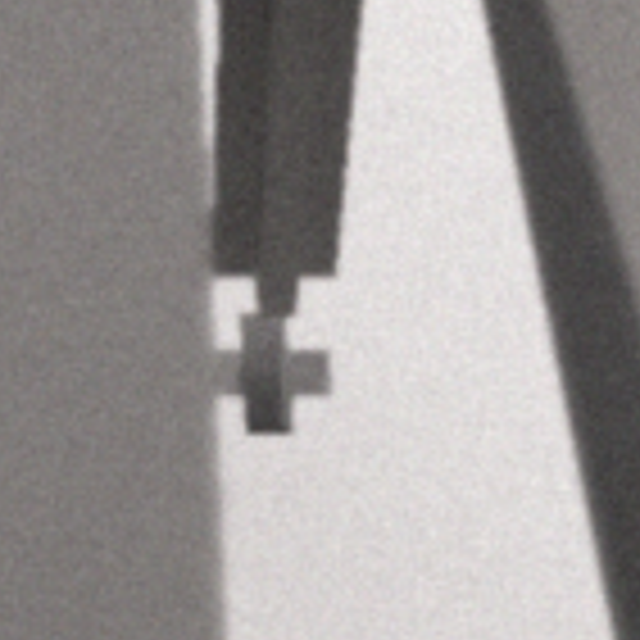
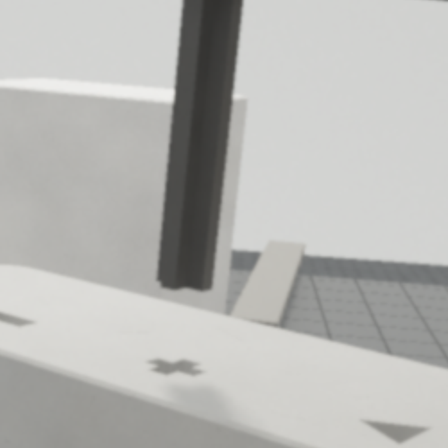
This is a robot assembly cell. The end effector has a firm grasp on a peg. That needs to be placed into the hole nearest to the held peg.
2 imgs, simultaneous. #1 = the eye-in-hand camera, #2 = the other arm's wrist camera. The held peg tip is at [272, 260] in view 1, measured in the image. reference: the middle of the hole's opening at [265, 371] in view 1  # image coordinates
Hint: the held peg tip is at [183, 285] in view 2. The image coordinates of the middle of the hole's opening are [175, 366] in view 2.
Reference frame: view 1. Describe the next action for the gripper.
It's lined up and straight, so guide it straight in.
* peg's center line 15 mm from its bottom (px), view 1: [282, 102]
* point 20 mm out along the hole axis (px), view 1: [278, 179]
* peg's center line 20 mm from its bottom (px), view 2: [198, 143]
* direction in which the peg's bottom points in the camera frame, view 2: [-0.04, 0.94, 0.34]
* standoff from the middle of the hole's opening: 12.3 mm
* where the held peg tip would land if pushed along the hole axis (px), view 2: [176, 367]
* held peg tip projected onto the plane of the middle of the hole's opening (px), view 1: [265, 374]
